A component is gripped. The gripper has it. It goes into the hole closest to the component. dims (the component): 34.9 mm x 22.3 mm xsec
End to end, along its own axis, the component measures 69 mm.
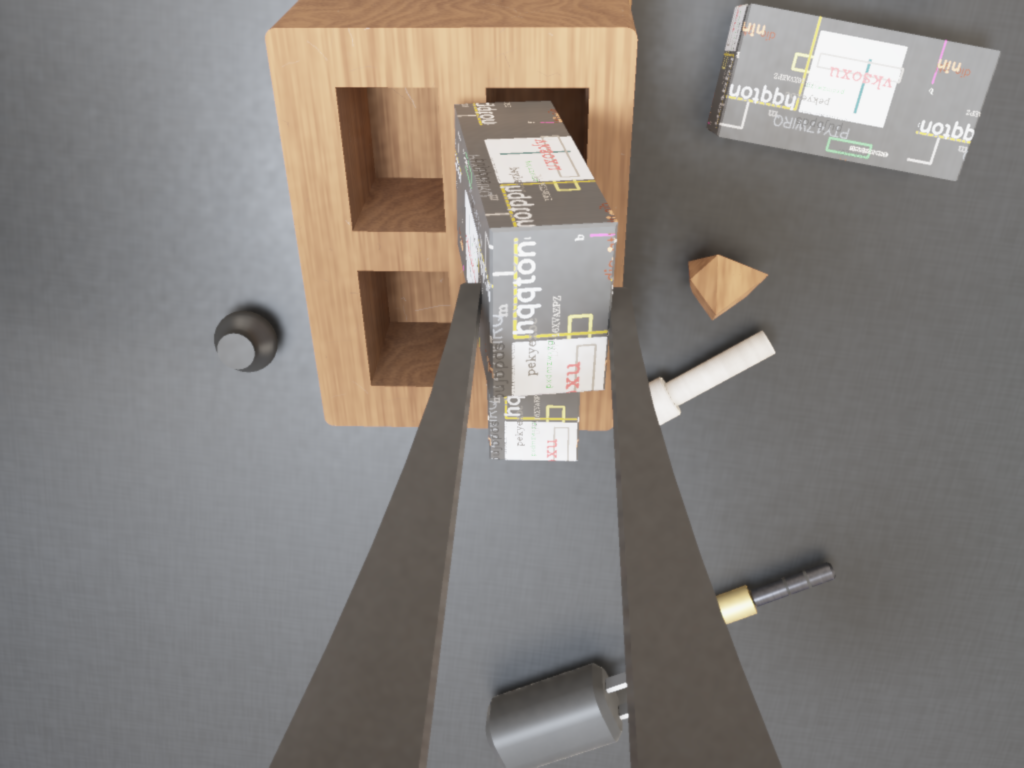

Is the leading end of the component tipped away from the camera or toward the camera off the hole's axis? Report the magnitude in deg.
away, 2°
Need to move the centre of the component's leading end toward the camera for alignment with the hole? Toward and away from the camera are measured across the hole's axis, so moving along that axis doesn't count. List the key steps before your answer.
Leading end at (502, 174), hole at (537, 163)
Gap along the axis ≈ 2.3 mm
Pushed straight in, it lands at (502, 170)
Its miss has a component of 10.9 px away from the camera
Scale that way ≈ 3.96 px/mm
Offset = 10.9 / 3.96 = 2.8 mm
Answer: yes
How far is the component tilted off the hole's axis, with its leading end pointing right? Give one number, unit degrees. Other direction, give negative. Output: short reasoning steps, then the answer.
Leading end at (502, 174)
50 mm back along its center line: (534, 268)
If it were straight, that would be at (487, 271)
The difference has a component of 46.5 px right
At about 5.08 px/mm, that's 46.5 / 5.08 = 9.2 mm
Its rear end leans asin(9.2 / 50) = 11° that way, so its leading end points left
Answer: -11
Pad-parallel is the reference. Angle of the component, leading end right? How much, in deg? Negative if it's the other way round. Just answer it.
-11
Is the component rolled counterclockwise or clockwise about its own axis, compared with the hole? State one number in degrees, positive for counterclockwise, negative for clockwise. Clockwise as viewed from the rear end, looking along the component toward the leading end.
-1
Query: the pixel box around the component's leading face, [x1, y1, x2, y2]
[456, 102, 547, 240]
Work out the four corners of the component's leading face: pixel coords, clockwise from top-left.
(456, 105), (547, 102), (543, 236), (459, 240)
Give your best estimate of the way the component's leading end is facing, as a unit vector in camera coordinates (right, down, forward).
[-0.14, -0.56, 0.82]
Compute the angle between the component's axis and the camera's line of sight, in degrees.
23°
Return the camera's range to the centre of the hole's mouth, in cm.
23.4 cm
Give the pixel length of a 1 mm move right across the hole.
4.2
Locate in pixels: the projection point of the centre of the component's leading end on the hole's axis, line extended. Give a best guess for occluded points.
(537, 167)
